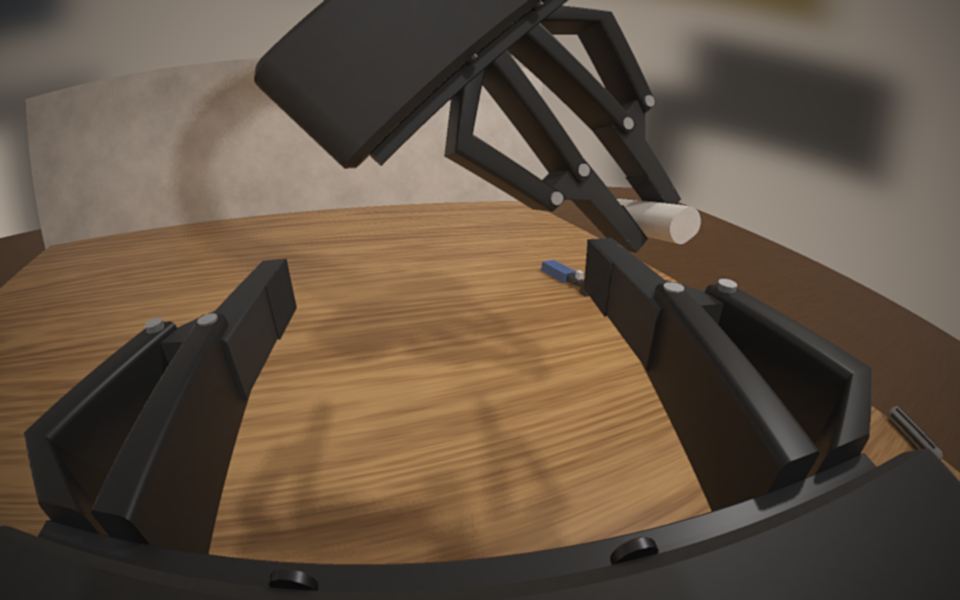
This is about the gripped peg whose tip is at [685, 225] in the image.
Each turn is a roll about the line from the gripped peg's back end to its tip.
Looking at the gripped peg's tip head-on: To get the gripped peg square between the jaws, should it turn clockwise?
No
